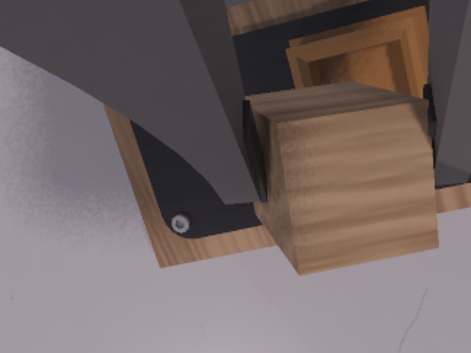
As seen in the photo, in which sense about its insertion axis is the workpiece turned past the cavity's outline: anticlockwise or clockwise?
clockwise
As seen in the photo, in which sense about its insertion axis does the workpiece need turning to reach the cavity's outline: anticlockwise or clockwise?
anticlockwise
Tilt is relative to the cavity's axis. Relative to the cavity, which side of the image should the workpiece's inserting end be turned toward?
Right
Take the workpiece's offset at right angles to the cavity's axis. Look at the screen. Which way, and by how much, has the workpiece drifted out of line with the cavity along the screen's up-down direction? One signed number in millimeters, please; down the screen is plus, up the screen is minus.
+4.6 mm
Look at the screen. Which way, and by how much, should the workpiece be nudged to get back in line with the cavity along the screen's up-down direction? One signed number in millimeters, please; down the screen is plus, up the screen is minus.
-4.6 mm
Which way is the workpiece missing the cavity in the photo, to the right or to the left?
It's missing it to the left.
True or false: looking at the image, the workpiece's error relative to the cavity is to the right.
False
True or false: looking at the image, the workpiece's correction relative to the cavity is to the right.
True
